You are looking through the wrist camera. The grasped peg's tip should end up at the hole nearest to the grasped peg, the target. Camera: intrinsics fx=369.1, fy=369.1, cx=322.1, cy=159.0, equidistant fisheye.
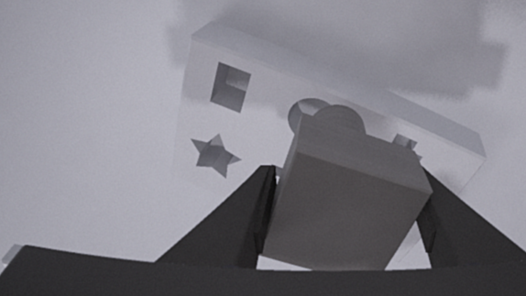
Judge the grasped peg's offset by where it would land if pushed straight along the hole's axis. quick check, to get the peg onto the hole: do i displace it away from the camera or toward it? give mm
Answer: away from the camera, 6.0 mm
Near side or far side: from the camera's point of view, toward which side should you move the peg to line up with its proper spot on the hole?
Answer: Far side
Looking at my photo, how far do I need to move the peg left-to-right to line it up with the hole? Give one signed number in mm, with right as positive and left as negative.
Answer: -9.0 mm
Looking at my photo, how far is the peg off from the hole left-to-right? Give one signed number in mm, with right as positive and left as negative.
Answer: +9.0 mm
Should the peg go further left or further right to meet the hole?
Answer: left
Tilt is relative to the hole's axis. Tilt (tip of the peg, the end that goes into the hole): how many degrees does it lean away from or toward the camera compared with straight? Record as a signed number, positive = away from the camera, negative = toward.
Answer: 10.8°
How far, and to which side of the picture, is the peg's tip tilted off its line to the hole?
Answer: 6.3° to the left
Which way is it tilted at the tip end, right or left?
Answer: left
